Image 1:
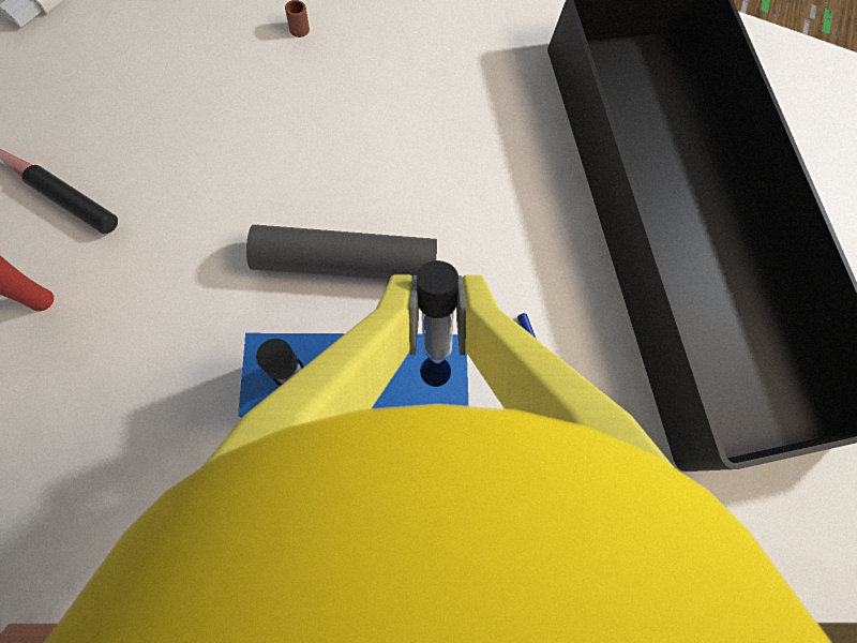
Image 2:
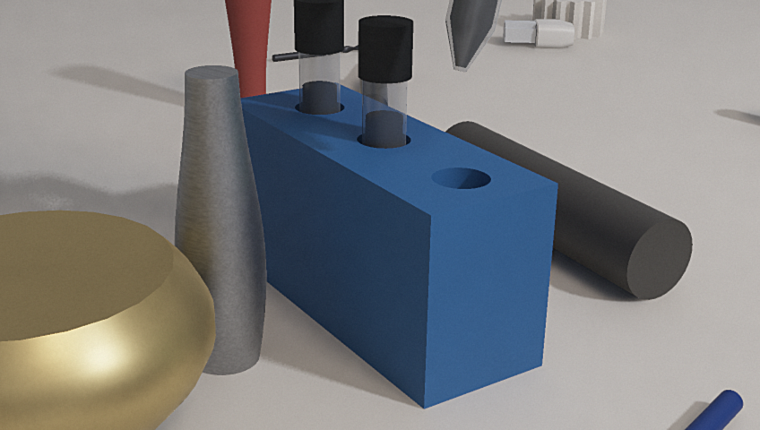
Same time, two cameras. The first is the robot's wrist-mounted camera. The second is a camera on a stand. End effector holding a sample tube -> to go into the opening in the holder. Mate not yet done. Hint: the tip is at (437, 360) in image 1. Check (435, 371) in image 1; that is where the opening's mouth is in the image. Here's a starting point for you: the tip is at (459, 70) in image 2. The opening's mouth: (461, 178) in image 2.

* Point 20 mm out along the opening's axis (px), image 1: (440, 360)
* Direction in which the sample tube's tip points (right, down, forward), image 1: [0.00, 0.57, 0.82]
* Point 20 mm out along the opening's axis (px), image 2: (465, 85)
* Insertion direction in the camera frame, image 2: [-0.02, 0.92, 0.39]
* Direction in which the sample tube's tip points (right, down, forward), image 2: [-0.21, 0.96, 0.16]
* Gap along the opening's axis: 22.9 mm
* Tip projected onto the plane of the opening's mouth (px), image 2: (454, 176)
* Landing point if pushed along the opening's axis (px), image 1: (432, 372)
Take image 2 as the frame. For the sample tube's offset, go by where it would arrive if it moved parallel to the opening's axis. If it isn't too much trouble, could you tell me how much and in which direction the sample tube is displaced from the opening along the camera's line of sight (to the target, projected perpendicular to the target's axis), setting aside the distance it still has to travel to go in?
0.7 mm away from the camera
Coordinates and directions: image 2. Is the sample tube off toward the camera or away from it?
away
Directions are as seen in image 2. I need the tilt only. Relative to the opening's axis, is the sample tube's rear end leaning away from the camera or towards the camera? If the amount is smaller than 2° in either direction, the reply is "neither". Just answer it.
Away
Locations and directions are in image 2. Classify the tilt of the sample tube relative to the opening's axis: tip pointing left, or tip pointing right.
Left
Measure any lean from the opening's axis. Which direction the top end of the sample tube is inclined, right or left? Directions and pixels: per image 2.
It is inclined to the right.
